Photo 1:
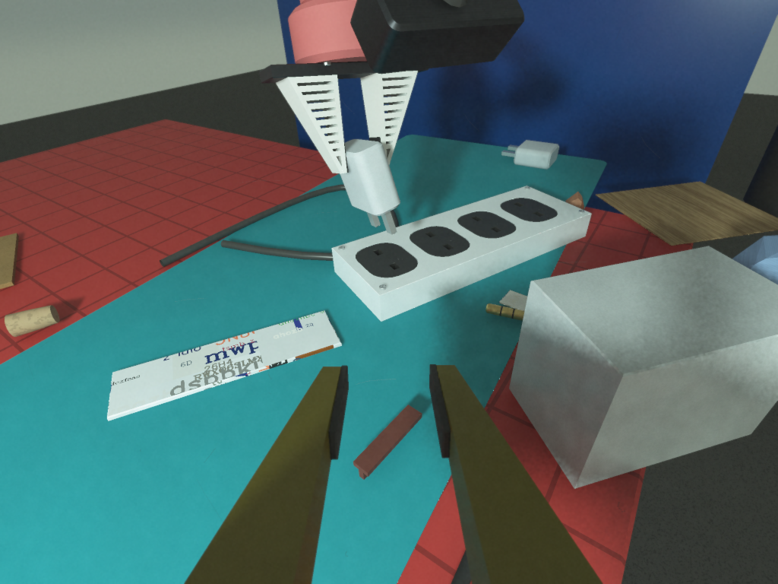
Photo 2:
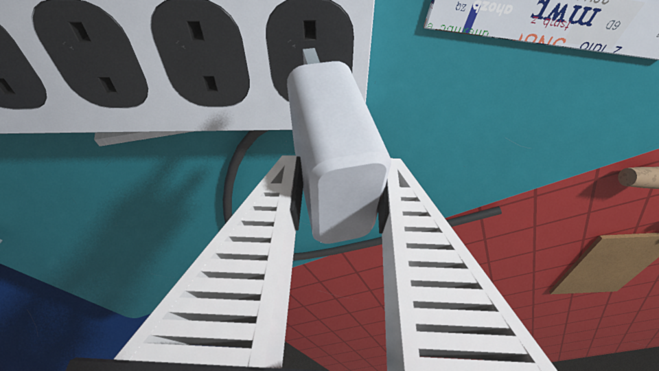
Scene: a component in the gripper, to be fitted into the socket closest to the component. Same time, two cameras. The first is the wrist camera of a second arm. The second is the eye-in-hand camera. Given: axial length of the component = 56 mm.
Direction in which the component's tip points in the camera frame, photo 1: [0.30, 0.80, 0.52]
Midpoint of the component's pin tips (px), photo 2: (310, 84)
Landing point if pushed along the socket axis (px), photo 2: (311, 60)

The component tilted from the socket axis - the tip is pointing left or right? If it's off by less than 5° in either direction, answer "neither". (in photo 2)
Left
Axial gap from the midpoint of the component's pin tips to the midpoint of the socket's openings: 23 mm
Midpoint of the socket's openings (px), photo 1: (386, 258)

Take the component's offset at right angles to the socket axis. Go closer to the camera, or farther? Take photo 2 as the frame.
Closer.

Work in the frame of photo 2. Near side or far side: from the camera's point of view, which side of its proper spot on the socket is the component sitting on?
Far side
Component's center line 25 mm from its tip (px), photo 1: (372, 194)
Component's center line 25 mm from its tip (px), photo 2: (324, 129)

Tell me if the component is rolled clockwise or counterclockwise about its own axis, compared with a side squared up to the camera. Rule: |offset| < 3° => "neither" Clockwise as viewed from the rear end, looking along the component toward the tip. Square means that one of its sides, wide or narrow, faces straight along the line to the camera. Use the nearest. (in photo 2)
Clockwise
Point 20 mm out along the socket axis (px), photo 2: (309, 78)
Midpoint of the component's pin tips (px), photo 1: (383, 229)

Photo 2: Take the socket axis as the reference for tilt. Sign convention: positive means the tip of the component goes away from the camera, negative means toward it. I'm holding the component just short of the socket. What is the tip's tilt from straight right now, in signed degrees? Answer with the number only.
-10
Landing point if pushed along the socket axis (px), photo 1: (385, 258)
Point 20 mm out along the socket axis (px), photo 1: (385, 233)
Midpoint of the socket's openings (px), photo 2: (310, 58)
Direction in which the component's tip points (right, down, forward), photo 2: [-0.22, -0.79, 0.58]
